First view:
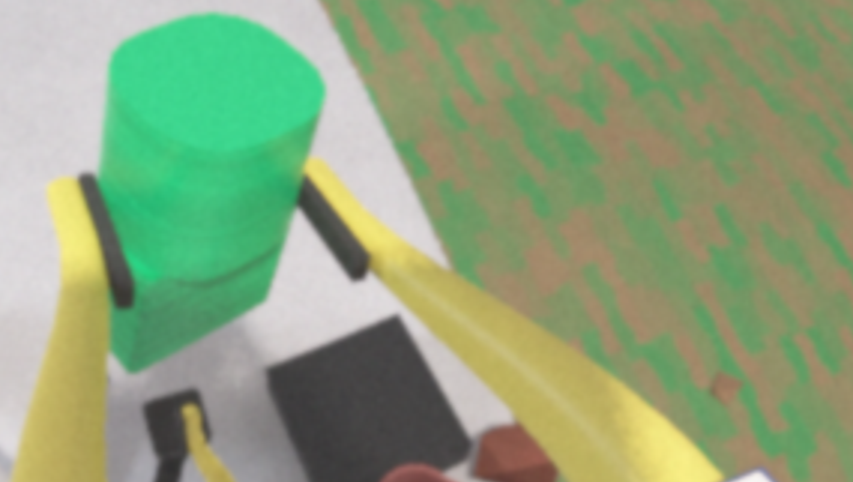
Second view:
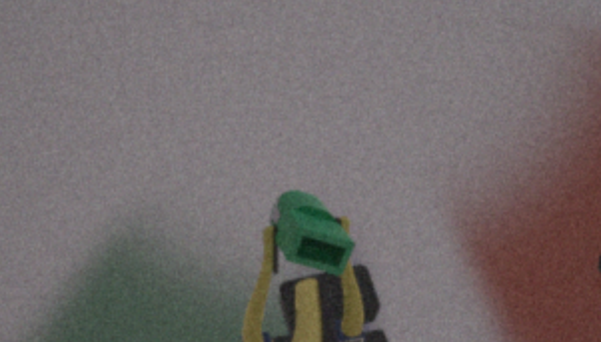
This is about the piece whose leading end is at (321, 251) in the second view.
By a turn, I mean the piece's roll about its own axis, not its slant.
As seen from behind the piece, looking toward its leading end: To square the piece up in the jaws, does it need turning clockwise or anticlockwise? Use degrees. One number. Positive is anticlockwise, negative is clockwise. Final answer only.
-25
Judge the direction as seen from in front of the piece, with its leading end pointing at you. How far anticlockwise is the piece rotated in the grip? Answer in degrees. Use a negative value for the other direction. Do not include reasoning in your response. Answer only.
-25
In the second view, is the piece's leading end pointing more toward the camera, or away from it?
Toward
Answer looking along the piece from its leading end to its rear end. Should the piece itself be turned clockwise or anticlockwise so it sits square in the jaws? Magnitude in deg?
Anticlockwise, 25°
